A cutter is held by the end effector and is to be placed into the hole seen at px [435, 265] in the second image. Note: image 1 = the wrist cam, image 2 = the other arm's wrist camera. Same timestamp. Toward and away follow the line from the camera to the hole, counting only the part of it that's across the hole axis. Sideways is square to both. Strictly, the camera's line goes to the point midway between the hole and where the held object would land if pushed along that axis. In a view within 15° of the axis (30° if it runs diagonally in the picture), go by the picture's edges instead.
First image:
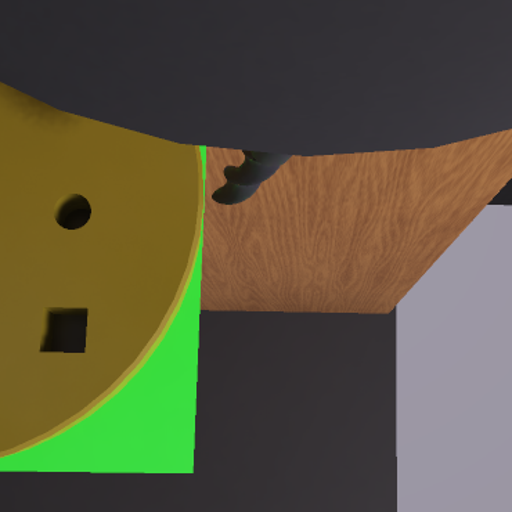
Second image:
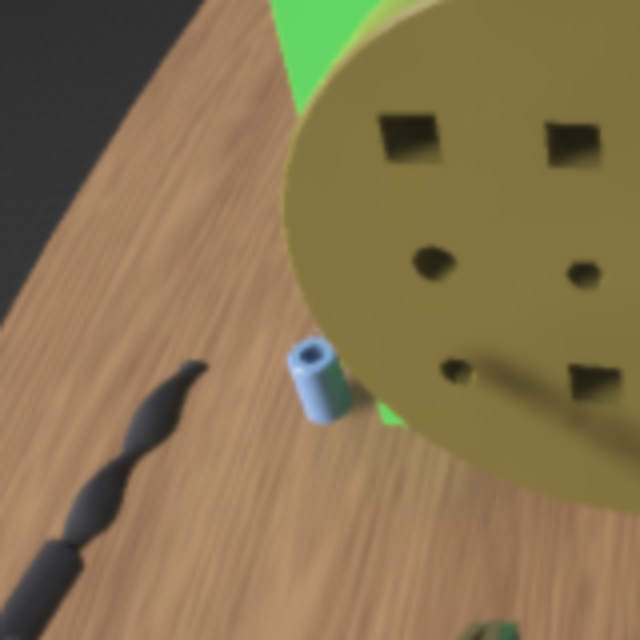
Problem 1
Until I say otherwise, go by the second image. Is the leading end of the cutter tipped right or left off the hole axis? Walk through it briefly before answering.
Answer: Leading end at (194, 367)
50 mm back along its center line: (71, 545)
If it were straight, that would be at (98, 553)
The difference has a component of 29.6 px left
At about 4.94 px/mm, that's 29.6 / 4.94 = 6.0 mm
Its tail end leans asin(6.0 / 50) = 7° that way, so its leading end points right
Answer: Right
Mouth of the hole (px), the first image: (72, 211)
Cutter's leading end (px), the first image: (228, 192)
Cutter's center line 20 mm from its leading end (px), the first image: (242, 176)
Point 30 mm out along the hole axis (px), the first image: (59, 189)
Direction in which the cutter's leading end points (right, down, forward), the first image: [-0.24, 0.21, 0.95]
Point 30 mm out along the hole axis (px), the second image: (394, 358)
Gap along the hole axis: 37.4 mm
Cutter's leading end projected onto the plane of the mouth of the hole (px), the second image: (258, 253)
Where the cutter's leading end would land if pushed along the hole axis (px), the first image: (224, 218)
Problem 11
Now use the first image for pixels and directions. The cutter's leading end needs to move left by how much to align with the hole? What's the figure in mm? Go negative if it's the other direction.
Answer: 44.8
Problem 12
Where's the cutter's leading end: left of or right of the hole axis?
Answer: Right
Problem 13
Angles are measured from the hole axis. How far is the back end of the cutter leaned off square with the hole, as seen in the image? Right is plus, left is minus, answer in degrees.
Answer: 8°
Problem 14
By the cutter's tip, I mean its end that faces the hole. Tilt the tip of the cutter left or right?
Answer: Right
